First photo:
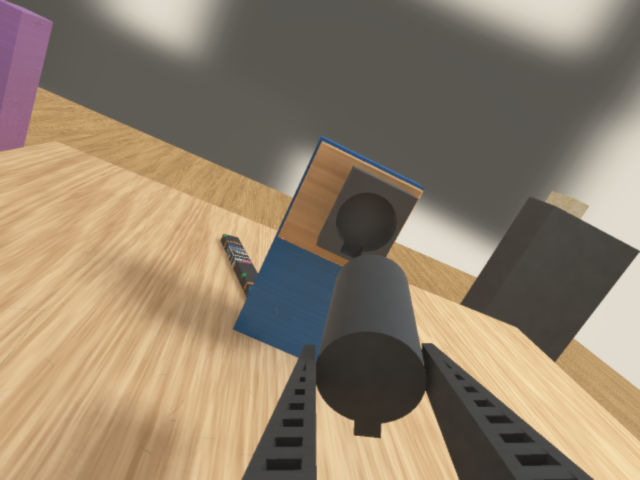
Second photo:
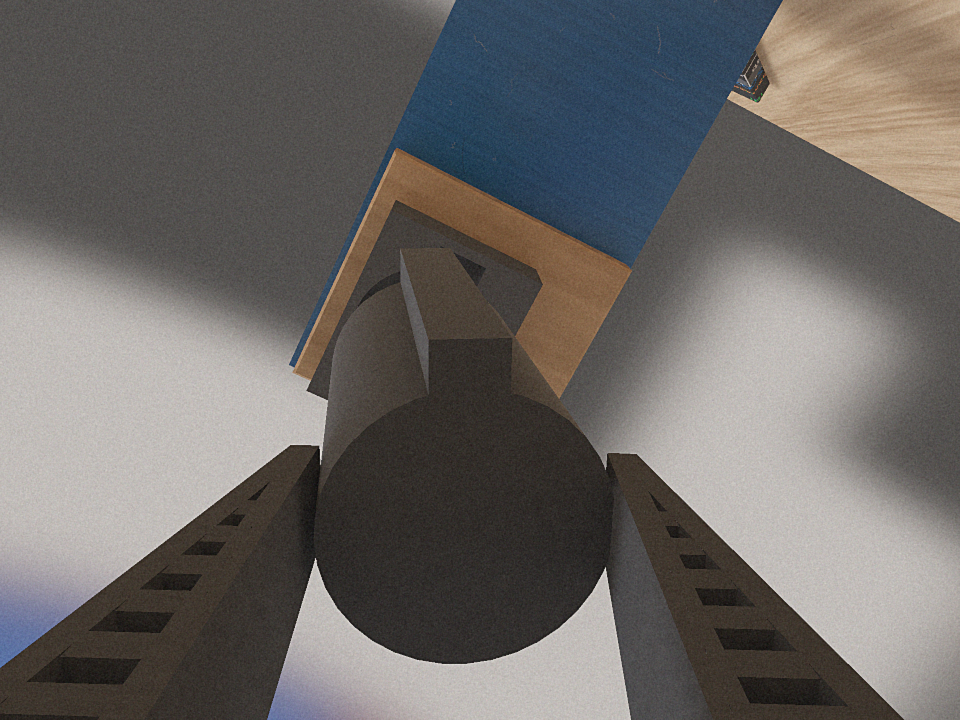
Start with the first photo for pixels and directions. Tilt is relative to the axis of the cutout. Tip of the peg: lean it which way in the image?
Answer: Left
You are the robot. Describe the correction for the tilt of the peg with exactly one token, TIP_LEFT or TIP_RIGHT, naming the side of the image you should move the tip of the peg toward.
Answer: TIP_LEFT
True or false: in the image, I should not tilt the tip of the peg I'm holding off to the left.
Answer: False
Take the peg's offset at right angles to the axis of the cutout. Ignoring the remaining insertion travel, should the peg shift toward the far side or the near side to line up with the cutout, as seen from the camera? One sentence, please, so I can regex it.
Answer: It should shift toward the near side.
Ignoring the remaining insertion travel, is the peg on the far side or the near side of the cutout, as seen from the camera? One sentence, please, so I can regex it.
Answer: It is on the far side.
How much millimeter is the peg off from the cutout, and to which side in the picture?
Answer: 8 mm to the left
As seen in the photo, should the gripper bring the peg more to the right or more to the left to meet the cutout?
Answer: It should bring it more to the right.
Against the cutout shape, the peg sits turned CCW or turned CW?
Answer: CCW
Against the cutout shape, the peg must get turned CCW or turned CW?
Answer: CW
